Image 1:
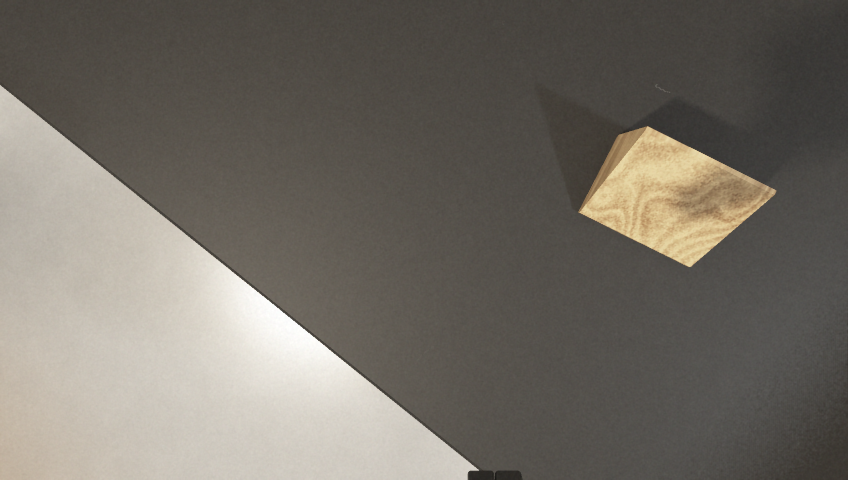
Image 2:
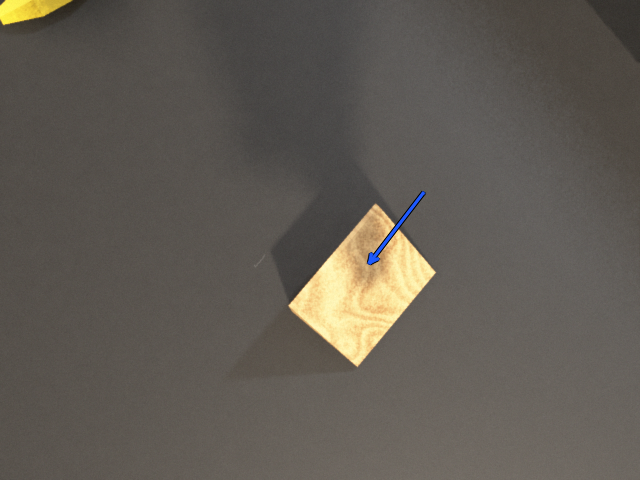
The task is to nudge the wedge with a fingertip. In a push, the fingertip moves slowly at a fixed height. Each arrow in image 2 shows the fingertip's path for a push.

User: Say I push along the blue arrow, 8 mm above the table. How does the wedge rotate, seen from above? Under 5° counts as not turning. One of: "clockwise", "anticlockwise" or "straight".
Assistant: straight
